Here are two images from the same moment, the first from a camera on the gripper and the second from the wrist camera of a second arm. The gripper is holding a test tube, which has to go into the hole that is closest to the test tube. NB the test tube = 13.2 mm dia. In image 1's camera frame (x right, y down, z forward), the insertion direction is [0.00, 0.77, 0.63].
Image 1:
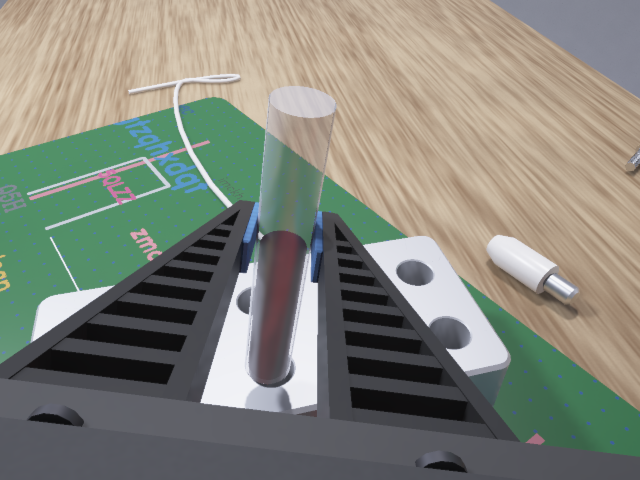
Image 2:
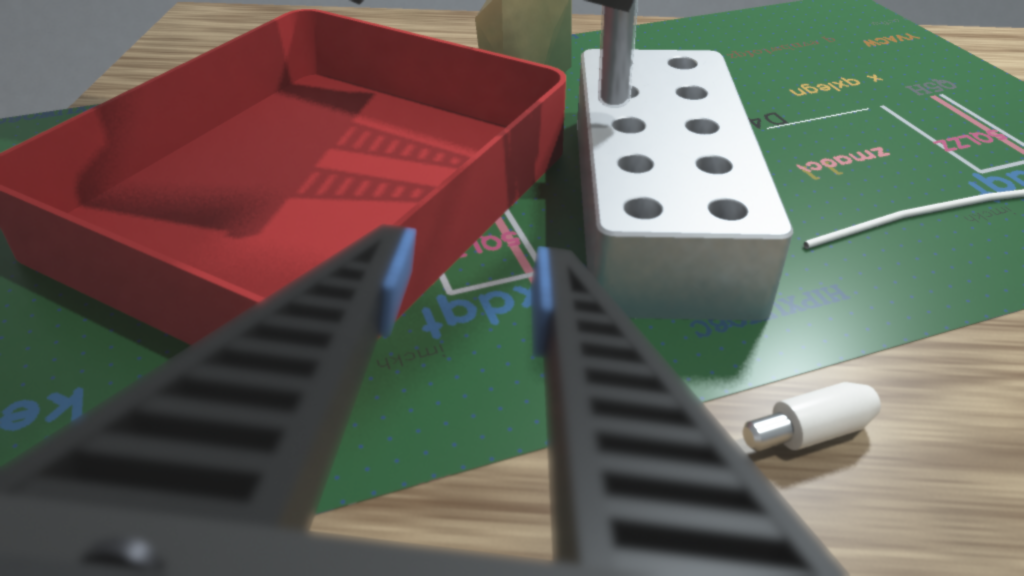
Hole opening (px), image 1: [272, 368]
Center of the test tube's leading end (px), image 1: [267, 366]
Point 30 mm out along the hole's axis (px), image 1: [267, 301]
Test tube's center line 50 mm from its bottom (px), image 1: [284, 236]
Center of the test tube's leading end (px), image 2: [614, 99]
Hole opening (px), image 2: [628, 124]
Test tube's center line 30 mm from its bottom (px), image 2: [618, 33]
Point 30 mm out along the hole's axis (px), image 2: [635, 56]
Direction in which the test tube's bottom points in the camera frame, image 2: [0.04, 0.68, 0.73]
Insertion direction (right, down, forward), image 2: [0.00, 0.77, 0.64]
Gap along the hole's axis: 10 mm
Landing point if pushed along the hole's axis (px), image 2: [612, 121]
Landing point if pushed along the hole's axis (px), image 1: [268, 387]

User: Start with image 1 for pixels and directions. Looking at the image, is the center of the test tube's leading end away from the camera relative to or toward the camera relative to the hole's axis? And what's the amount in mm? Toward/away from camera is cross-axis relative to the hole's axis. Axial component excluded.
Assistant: Toward, 7 mm

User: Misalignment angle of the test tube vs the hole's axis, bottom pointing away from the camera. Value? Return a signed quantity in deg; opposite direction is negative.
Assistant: 1

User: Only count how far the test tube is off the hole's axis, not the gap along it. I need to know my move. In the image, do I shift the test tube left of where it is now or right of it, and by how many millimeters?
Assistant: Right of it, 2 mm

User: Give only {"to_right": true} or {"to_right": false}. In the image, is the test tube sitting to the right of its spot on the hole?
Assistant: {"to_right": false}

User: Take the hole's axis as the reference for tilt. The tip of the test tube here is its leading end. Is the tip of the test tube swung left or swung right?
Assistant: It's swung left.

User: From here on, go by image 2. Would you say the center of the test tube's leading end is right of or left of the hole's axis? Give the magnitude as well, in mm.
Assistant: Left, 7 mm
